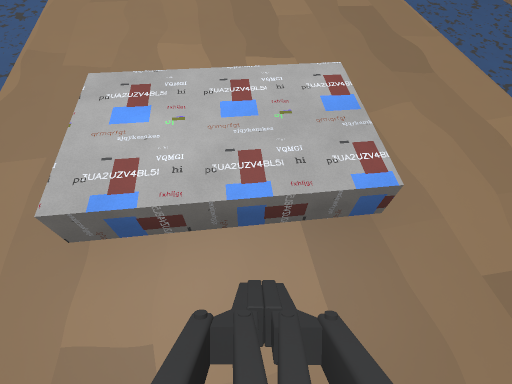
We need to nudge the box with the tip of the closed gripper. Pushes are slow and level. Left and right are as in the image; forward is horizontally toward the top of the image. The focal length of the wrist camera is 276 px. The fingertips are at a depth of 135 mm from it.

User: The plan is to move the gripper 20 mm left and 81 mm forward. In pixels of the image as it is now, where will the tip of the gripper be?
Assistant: (228, 166)

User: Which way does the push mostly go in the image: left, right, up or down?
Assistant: up

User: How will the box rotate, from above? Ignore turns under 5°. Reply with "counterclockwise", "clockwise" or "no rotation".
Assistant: no rotation
